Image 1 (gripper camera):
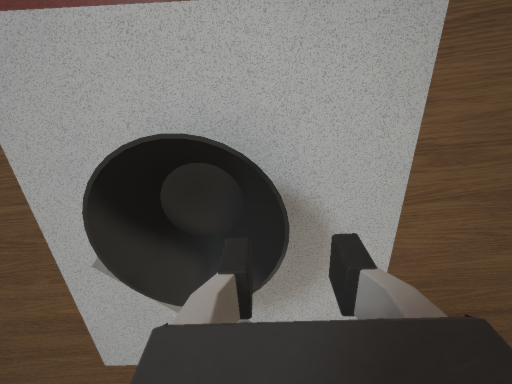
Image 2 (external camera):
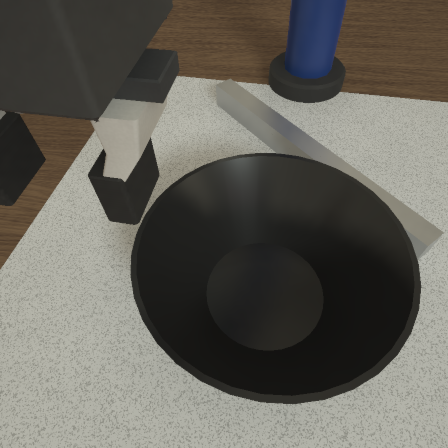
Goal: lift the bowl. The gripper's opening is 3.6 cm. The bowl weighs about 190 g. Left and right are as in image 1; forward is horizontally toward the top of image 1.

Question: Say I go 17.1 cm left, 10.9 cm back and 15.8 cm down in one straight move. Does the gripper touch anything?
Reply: Yes.
